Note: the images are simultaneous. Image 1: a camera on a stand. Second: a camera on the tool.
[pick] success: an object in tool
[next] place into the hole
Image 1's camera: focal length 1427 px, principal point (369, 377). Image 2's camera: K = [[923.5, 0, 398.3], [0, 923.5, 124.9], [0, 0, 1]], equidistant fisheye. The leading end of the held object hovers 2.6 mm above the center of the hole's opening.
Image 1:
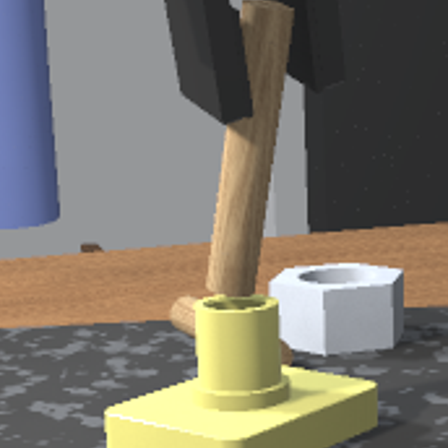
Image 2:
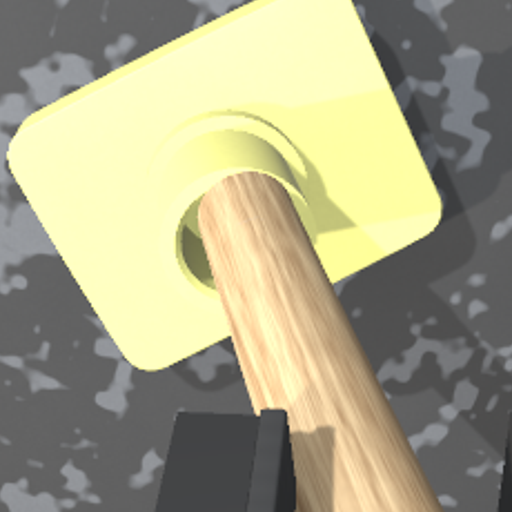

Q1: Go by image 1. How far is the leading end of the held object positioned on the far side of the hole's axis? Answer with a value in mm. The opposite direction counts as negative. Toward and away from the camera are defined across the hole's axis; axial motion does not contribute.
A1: +4.9
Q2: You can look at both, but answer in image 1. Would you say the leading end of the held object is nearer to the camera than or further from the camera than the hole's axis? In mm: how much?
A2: further, 4.9 mm
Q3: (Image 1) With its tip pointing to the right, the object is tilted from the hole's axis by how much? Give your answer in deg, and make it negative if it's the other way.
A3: -10
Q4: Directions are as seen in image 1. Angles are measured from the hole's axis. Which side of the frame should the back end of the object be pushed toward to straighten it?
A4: Left
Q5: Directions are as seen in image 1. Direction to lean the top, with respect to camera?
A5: Away from the camera.
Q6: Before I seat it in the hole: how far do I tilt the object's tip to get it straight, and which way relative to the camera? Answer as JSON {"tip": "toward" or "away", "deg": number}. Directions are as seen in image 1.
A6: {"tip": "toward", "deg": 9}
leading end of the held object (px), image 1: (230, 288)
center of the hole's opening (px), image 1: (236, 302)
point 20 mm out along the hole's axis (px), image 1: (232, 220)
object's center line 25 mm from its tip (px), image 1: (243, 191)
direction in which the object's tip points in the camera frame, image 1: [-0.16, 0.91, 0.39]
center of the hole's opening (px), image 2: (238, 244)
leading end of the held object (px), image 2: (245, 213)
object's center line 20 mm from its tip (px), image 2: (282, 310)
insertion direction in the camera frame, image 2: [-0.25, -0.24, 0.94]
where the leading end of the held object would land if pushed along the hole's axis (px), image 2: (243, 207)
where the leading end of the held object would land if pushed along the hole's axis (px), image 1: (231, 298)
